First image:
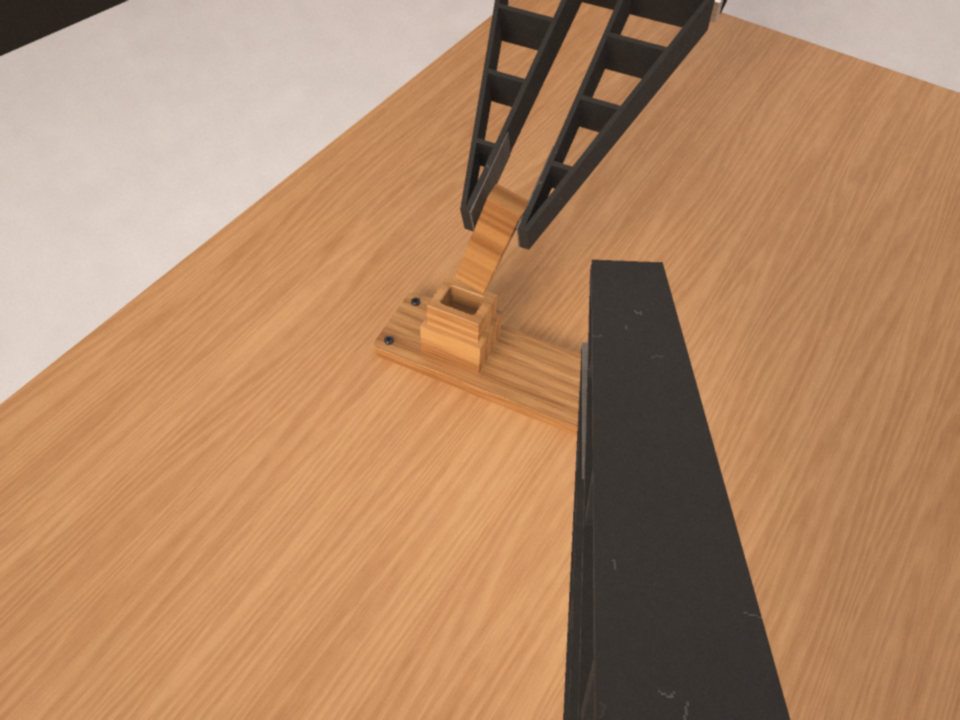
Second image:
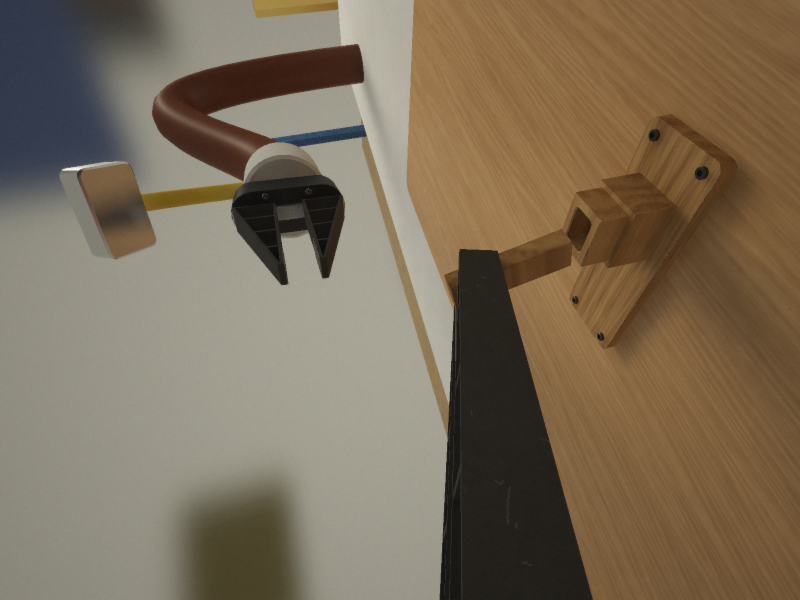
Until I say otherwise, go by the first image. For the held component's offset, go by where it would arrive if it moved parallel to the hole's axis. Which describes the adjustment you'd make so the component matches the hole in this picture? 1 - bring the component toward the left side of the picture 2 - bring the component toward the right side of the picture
1
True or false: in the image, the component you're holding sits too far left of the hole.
False
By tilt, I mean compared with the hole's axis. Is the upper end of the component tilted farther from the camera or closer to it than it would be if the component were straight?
closer
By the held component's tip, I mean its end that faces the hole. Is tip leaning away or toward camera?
away
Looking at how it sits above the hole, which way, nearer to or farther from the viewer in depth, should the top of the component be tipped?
Away from the viewer
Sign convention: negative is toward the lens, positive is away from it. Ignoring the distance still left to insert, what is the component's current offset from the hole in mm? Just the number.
5
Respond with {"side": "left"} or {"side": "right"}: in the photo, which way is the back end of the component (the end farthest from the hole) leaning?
{"side": "right"}
